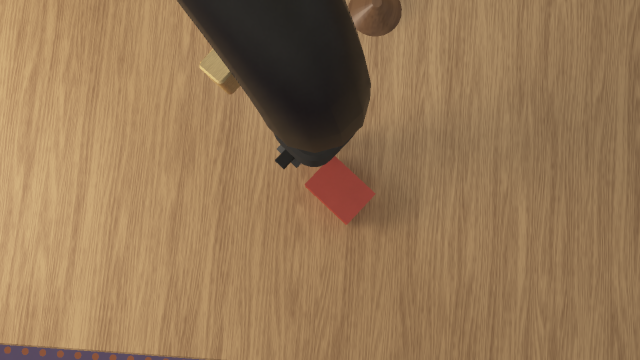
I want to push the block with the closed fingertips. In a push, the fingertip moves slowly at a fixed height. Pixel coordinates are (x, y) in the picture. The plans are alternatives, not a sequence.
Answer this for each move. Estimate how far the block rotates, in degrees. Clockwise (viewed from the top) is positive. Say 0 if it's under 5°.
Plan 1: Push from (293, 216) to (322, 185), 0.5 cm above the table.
27
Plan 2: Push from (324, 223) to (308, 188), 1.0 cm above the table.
14
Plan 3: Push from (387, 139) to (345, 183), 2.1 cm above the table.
0
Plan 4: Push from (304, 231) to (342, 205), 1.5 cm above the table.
-15
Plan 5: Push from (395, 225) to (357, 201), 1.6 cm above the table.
0
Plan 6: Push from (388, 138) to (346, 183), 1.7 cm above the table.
0
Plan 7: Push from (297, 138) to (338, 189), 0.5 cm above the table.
0
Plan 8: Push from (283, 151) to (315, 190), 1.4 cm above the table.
-10
